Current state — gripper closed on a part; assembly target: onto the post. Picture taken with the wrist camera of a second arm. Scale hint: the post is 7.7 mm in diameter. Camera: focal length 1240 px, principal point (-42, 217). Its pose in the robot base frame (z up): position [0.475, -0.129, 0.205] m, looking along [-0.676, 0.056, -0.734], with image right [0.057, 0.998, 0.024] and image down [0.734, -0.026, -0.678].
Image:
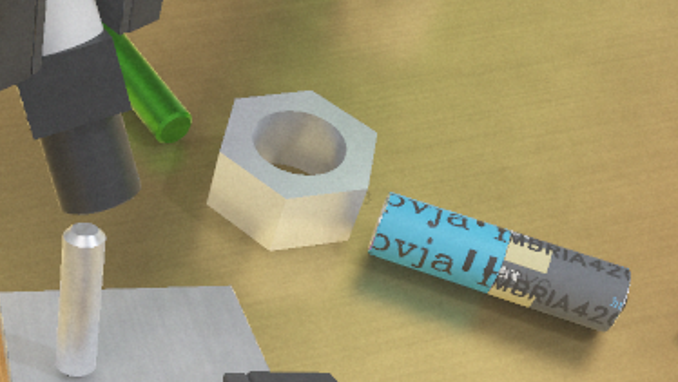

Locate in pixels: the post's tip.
(84, 229)
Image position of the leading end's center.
(100, 198)
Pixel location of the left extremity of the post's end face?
(71, 228)
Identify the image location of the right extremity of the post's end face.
(98, 230)
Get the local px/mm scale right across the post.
5.6
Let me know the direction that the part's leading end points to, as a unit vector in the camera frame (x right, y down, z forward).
[0.30, 0.91, 0.30]
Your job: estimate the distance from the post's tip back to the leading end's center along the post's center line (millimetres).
7.0 mm
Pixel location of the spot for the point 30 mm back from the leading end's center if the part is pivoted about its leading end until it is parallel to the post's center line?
(112, 37)
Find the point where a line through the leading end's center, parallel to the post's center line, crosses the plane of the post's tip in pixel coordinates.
(98, 231)
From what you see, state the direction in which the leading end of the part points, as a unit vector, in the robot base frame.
[0.48, 0.29, -0.83]
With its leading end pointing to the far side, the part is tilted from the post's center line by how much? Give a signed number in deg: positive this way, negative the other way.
-10
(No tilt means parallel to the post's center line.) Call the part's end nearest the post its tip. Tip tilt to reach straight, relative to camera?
10° away from the camera.
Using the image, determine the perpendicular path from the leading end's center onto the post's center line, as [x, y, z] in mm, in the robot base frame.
[-1.0, -2.3, -0.3]
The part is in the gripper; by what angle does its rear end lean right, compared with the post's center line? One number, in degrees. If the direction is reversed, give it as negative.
-19
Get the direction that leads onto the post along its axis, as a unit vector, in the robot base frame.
[0.29, 0.00, -0.96]
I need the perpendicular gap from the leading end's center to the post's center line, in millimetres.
2.5 mm
